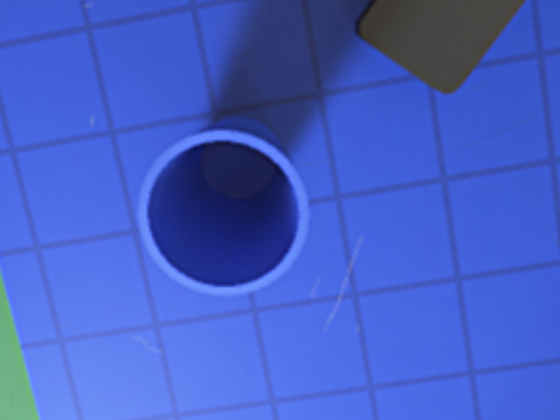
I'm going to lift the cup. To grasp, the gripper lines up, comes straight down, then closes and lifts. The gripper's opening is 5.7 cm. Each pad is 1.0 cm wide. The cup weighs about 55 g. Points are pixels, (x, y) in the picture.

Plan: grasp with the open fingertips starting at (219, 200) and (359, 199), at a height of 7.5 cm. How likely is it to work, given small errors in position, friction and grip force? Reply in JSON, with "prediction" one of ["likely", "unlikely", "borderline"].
{"prediction": "likely"}
